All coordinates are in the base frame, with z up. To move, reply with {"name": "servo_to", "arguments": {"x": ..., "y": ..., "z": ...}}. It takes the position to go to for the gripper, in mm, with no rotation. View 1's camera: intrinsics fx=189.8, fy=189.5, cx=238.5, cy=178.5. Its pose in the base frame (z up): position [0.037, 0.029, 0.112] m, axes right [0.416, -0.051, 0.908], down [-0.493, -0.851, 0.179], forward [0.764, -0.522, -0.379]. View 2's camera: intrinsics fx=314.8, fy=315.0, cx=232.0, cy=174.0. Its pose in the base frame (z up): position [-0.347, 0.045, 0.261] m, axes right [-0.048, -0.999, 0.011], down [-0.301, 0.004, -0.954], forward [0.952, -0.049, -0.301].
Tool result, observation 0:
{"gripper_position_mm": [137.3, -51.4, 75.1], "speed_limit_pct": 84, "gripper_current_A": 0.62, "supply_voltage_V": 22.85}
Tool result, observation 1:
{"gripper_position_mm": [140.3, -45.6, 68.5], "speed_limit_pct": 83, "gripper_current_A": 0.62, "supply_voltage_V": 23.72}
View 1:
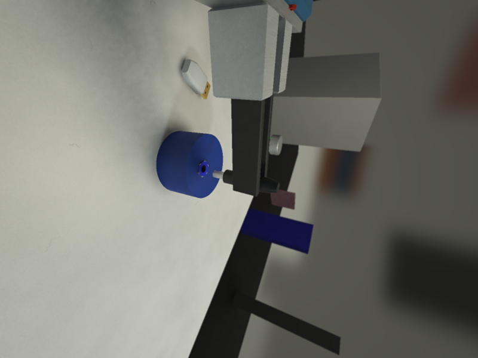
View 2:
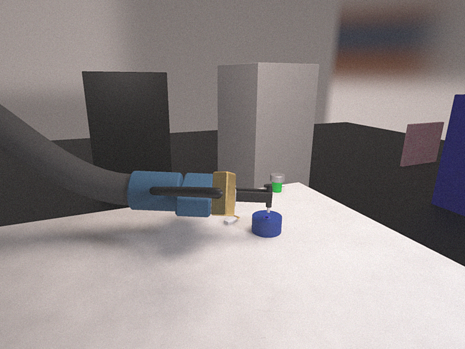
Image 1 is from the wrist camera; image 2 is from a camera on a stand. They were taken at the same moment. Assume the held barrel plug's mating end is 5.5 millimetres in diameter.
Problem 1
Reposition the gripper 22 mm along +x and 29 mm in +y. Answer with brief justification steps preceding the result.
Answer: Now at [140.3, -45.6, 68.5]
Move by [22.0, 29.0, 0.0]
x: 140.3 + 22.0 = 162.3
y: -45.6 + 29.0 = -16.6
z: 68.5 + 0.0 = 68.5
Final answer: {"name": "servo_to", "arguments": {"x": 162.3, "y": -16.6, "z": 68.5}}
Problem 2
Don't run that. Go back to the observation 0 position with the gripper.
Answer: {"name": "servo_to", "arguments": {"x": 137.3, "y": -51.4, "z": 75.1}}
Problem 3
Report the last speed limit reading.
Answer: 83%
